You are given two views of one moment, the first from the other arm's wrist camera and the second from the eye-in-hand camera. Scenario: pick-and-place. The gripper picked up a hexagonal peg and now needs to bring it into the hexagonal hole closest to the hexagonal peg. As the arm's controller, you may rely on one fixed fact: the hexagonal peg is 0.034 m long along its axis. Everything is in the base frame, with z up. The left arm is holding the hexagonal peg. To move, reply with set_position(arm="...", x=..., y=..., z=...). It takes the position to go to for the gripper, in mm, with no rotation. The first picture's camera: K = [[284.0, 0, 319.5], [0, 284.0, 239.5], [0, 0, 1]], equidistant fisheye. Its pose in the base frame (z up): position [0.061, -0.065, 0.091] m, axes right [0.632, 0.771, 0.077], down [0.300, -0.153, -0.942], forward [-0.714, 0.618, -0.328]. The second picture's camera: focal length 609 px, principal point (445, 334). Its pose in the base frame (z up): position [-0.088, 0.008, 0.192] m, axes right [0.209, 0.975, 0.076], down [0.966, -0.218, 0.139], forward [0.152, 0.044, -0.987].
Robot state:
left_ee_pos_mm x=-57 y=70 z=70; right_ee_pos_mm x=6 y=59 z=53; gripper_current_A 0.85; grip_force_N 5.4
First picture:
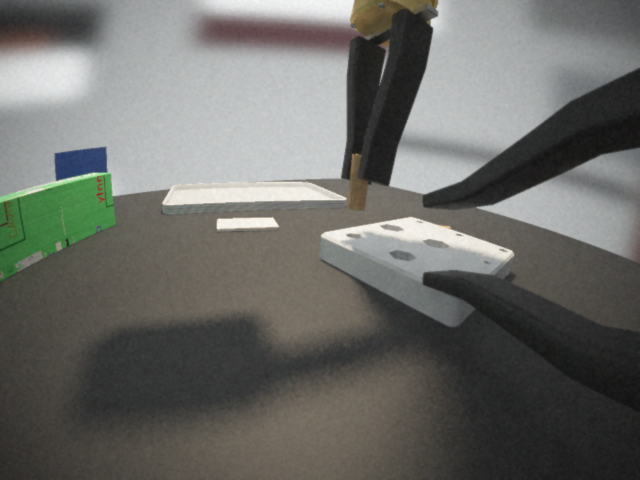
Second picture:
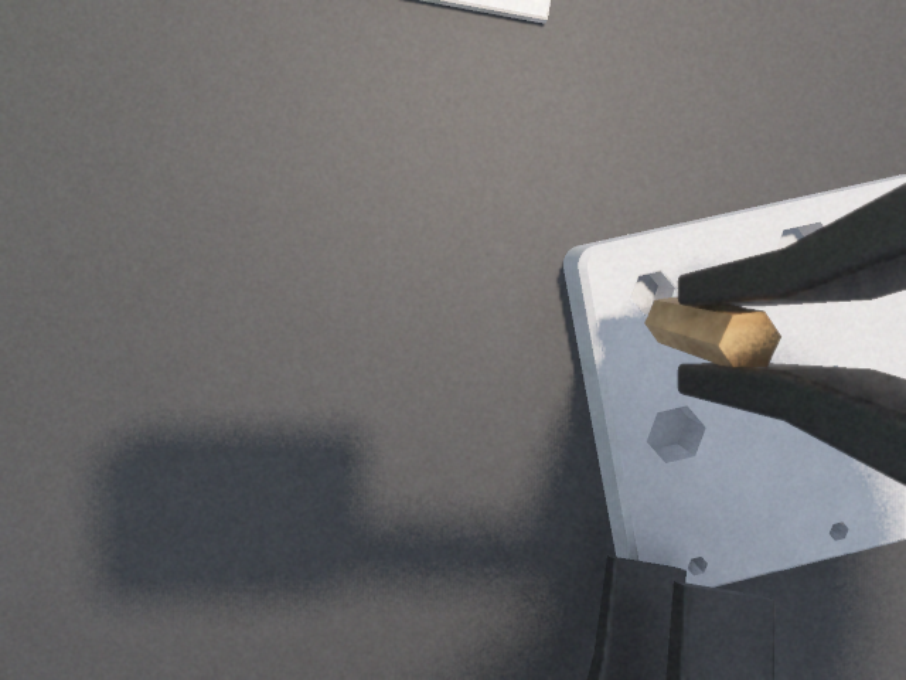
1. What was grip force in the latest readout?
5.4 N
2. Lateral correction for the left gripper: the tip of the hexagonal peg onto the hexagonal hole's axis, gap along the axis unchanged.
set_position(arm="left", x=-61, y=75, z=70)
